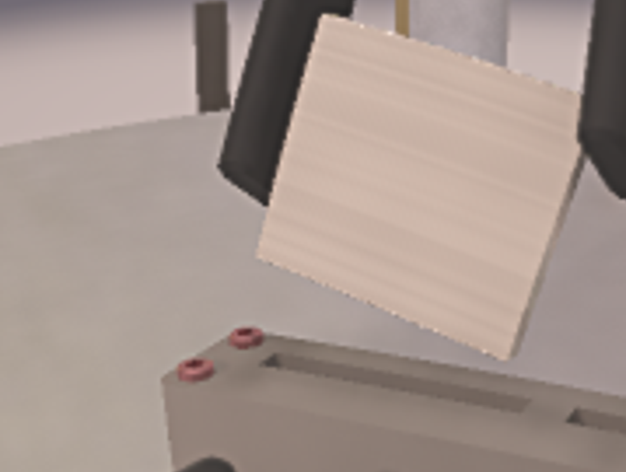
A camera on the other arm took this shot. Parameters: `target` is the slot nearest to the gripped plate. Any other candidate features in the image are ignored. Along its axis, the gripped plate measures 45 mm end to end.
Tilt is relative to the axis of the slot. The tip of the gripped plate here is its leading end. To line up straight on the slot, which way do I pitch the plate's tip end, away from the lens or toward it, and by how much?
Away from the lens, 2°
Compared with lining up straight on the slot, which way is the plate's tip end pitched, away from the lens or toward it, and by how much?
Toward the lens, 2°
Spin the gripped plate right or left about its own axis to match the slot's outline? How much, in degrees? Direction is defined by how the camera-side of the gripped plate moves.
right, 1°
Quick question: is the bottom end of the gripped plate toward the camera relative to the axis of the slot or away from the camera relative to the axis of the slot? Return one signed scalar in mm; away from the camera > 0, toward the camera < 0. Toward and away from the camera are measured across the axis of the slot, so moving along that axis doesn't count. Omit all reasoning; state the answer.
2.7
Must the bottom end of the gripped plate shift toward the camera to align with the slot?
yes
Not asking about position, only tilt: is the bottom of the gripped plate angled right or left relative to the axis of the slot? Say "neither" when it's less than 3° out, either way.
left
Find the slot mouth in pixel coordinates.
[389, 380]
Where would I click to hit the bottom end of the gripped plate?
[381, 303]
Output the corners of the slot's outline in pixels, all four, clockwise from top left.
[257, 364], [275, 352], [533, 399], [520, 413]
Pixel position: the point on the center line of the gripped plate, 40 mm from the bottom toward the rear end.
[450, 81]
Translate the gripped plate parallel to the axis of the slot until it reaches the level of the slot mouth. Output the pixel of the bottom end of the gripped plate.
[382, 374]
